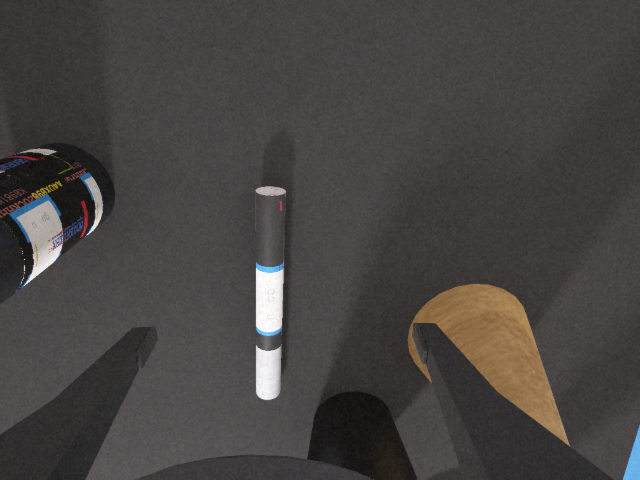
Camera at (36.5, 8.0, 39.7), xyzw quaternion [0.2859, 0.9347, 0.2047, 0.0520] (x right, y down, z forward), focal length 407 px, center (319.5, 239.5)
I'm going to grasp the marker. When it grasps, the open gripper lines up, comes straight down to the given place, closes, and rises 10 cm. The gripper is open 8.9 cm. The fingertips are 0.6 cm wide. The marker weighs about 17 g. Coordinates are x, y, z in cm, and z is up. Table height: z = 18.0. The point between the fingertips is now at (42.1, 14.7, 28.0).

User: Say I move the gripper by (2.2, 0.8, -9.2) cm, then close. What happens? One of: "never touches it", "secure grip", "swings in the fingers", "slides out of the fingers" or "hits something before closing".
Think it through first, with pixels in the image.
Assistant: Open fingertips: (194, 259) and (349, 258)
Their height above the table: 0.8 cm
Way in: clear.
The fingers overlap it by 0.8 cm from their tips.
Width at the pads: 1.5 cm
Once gripped, the pads press on it about 5° from head-on.
Weight: about 17 g
Center of mass: (269, 302), 3.0 cm horizontally from the middle of where it's gripped
The pads can hold that.
Answer: secure grip

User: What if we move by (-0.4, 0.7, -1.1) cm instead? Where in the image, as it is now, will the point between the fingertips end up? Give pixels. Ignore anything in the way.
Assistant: (307, 319)

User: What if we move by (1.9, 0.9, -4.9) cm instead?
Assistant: (270, 299)

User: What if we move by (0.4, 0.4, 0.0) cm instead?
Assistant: (283, 342)

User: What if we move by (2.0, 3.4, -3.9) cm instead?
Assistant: (298, 349)

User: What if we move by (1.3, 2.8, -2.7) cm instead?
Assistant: (303, 350)

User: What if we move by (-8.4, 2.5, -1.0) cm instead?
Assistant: (526, 250)

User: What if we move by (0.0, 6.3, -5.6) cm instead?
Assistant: (361, 344)

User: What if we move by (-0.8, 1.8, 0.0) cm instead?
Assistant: (332, 354)
